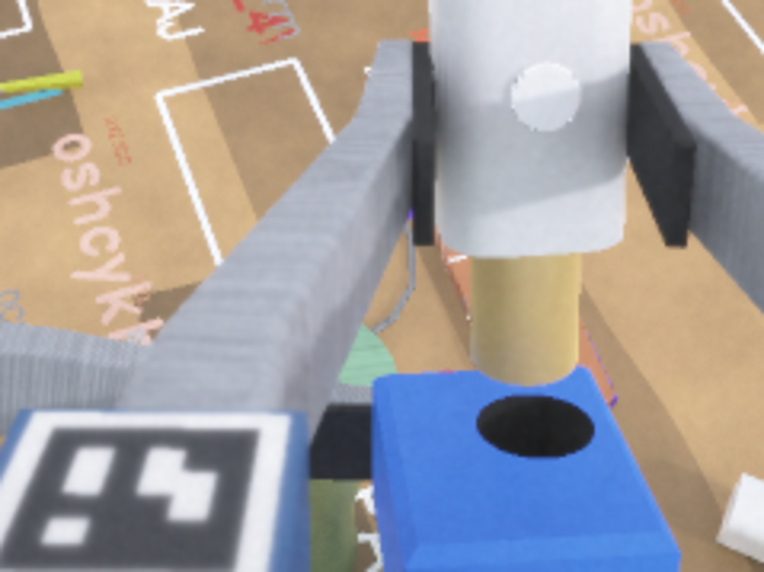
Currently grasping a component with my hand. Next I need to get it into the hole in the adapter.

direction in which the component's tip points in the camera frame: [0.02, 0.96, 0.29]
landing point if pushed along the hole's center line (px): (521, 428)
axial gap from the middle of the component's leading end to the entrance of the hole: 10.3 mm
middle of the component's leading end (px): (524, 360)
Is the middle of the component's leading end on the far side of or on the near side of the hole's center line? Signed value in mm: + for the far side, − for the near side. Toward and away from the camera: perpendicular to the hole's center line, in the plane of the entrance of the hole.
-1.1
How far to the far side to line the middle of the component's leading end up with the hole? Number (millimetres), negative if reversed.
1.1
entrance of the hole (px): (535, 425)
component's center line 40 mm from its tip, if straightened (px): (536, 68)
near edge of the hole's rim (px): (534, 458)
